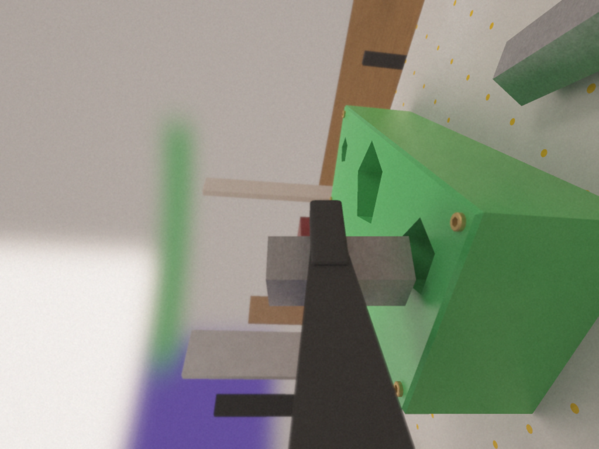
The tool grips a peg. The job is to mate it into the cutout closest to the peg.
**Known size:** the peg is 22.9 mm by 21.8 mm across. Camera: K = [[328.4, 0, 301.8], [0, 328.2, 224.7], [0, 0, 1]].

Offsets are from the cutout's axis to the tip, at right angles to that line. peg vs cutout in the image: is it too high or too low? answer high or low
low
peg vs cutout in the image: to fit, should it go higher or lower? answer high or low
high
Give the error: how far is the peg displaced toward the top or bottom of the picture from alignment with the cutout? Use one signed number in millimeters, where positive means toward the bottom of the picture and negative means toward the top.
+4.3 mm
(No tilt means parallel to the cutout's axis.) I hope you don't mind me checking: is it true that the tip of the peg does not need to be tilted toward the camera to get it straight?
Yes
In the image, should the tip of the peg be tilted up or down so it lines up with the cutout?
down
